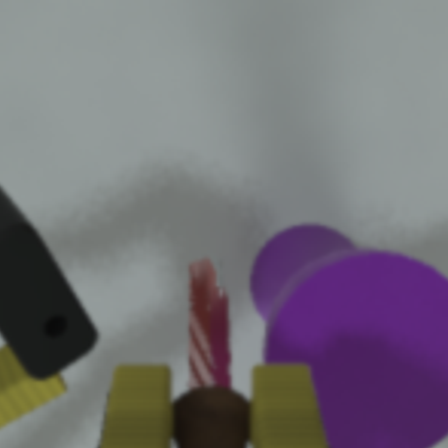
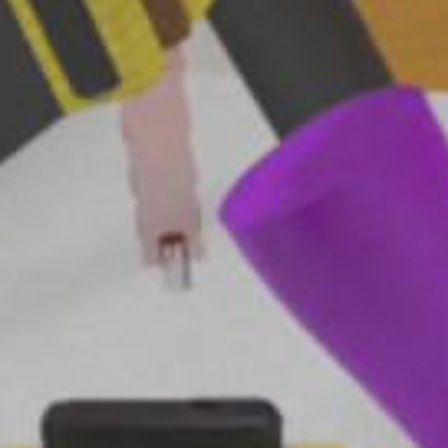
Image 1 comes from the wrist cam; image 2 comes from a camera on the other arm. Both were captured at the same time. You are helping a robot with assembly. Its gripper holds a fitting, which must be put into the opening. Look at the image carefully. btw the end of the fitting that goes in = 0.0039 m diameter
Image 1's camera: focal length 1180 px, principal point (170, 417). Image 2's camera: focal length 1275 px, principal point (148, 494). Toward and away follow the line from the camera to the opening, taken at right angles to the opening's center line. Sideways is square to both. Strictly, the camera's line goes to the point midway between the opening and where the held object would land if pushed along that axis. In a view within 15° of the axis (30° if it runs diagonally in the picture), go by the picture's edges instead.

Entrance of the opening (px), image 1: (55, 326)
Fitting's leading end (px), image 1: (208, 264)
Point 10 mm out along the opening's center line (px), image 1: (79, 358)
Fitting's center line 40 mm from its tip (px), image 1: (211, 439)
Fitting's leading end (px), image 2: (178, 286)
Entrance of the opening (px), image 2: (204, 405)
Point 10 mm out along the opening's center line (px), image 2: (204, 324)
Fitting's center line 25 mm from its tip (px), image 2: (155, 120)
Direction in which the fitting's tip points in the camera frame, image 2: [0.13, 0.74, 0.66]
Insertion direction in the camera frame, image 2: [0.01, 0.96, 0.27]
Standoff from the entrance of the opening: 11.9 mm
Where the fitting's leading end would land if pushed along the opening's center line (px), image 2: (178, 370)
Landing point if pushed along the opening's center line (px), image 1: (174, 230)
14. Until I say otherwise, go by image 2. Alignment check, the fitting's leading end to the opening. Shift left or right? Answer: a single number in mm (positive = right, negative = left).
3.5
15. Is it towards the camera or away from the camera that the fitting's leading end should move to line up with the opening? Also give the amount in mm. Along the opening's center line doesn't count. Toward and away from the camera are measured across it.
Towards, 24.5 mm
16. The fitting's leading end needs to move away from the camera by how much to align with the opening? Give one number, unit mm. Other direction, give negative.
-24.5
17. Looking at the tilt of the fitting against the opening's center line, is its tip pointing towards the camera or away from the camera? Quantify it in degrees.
Away, 27 degrees
